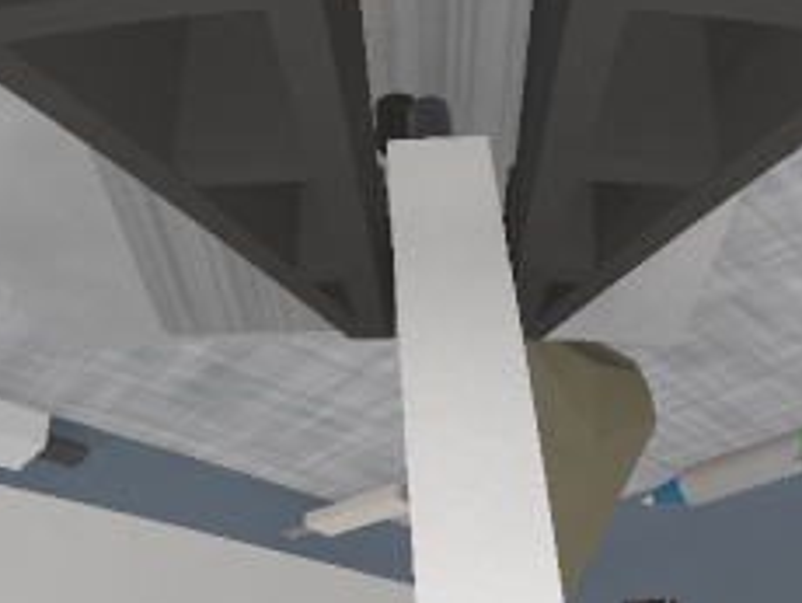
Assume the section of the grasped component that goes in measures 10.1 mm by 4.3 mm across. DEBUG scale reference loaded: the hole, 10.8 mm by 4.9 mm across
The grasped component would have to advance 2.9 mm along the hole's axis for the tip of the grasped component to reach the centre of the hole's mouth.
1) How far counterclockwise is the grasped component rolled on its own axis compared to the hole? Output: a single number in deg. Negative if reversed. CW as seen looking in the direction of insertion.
1
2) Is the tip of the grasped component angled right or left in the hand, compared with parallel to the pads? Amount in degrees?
4 degrees left
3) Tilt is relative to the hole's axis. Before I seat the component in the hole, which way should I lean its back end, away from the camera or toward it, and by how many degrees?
Away from the camera, by 12 degrees.
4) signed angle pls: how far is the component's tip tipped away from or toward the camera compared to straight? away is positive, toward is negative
+12°
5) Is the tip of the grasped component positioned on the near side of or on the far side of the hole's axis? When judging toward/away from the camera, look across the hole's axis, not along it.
Near side
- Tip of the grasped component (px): (429, 132)
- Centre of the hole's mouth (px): (397, 127)
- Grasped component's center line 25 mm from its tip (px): (446, 286)
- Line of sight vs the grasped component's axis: 34 degrees
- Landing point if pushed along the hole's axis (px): (429, 114)
